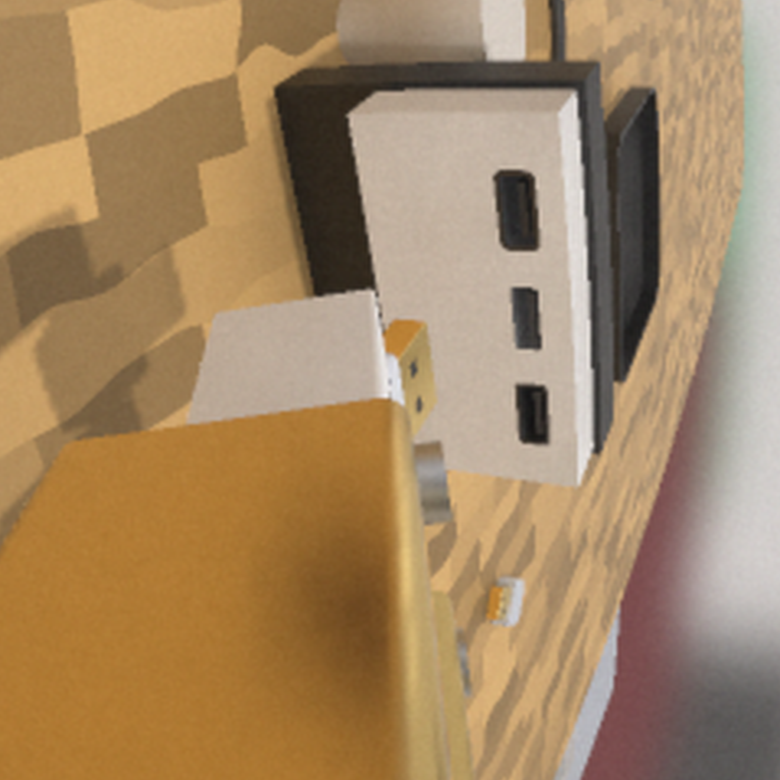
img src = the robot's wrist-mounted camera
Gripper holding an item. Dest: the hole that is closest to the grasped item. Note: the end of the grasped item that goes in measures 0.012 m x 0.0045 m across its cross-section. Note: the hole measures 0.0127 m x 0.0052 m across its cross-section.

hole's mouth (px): x=517, y=211
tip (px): x=416, y=360
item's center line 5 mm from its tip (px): x=401, y=381
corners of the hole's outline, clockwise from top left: x=498, y=175, x=529, y=176, x=535, y=247, x=505, y=245
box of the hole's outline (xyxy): [498, 175, 535, 247]
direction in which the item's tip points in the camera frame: [0.43, -0.53, 0.73]
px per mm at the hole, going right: 5.9
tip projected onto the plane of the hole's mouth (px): x=517, y=211
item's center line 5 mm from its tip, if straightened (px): x=401, y=382

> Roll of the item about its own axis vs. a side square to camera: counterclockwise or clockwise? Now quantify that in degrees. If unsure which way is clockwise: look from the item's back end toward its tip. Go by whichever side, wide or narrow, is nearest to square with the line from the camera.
counterclockwise, 36°
